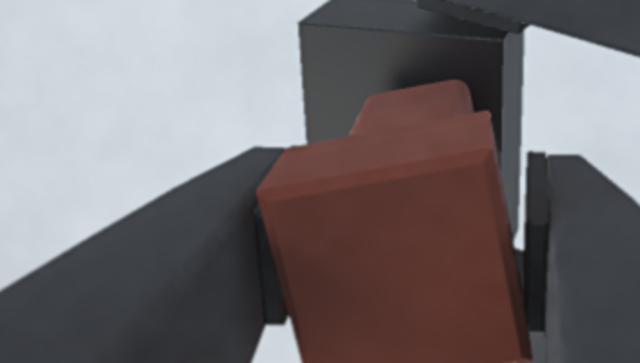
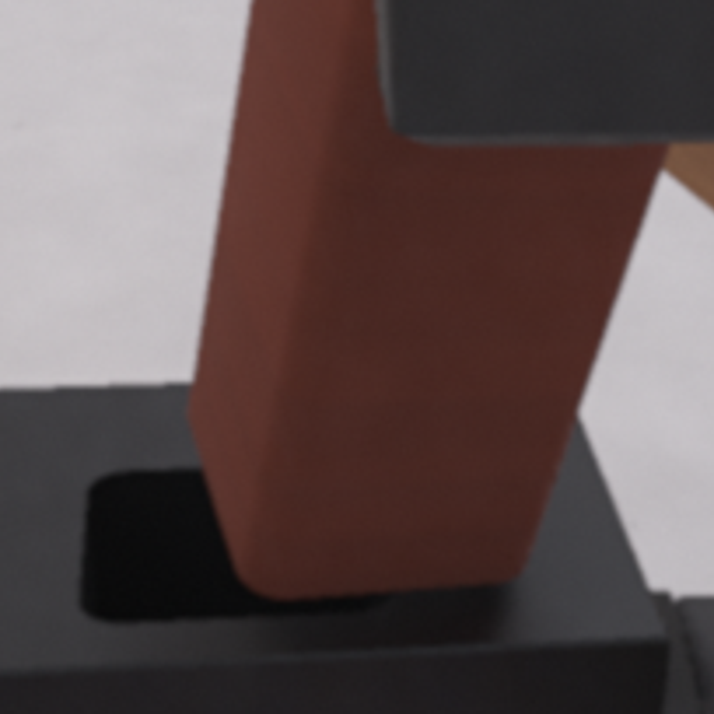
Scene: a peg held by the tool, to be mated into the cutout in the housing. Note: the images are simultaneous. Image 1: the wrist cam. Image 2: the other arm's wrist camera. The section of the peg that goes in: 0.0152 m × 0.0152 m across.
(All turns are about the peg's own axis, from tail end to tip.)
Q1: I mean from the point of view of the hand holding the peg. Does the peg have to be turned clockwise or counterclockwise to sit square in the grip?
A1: Clockwise

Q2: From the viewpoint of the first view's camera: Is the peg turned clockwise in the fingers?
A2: No

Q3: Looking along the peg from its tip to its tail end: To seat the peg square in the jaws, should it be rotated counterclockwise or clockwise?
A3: Counterclockwise

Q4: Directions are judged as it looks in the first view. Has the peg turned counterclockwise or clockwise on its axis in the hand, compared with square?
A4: Counterclockwise
